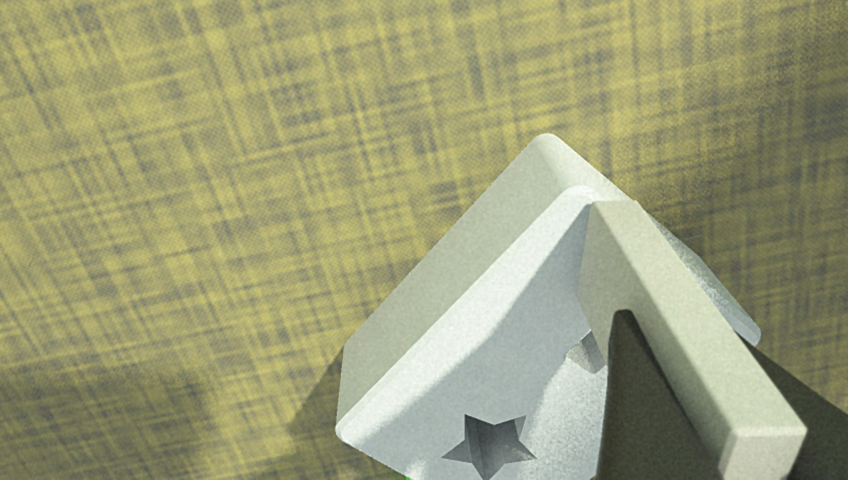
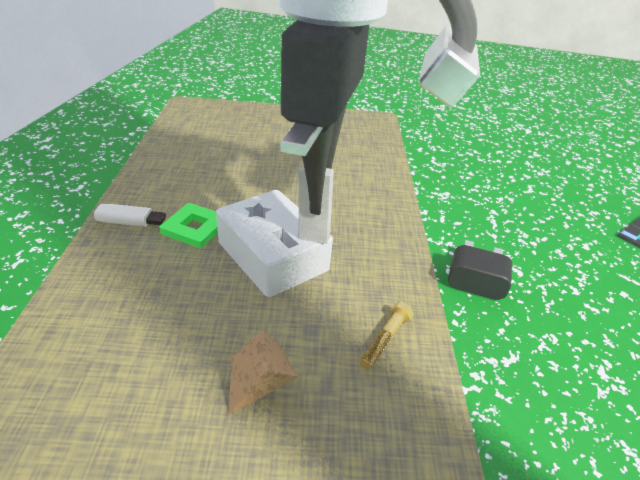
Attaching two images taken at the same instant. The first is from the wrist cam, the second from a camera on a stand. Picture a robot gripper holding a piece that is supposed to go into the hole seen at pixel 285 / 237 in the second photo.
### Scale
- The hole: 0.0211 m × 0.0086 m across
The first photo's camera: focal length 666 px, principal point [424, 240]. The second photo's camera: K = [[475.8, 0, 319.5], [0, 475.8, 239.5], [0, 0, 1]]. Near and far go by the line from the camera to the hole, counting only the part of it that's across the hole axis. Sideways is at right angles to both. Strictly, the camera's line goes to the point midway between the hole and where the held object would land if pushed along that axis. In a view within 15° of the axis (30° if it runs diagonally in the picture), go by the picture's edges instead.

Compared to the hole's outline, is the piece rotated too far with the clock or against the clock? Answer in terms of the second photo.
against
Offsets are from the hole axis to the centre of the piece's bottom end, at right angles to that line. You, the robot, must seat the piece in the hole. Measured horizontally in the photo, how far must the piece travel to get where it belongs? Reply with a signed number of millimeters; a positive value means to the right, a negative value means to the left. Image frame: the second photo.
-20 mm
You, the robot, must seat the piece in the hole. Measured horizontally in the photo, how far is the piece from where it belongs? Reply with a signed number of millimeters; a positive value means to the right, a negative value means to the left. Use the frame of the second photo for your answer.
+20 mm
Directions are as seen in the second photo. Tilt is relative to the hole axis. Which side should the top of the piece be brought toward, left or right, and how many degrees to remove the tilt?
Right, 2°
